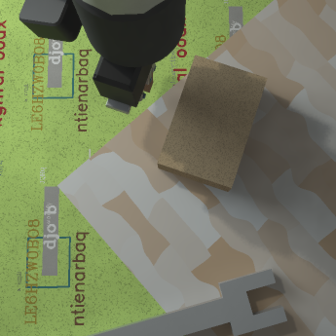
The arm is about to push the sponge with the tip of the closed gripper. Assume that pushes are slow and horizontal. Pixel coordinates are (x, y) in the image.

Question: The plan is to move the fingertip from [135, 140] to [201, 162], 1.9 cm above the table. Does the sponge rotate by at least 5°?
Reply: Yes
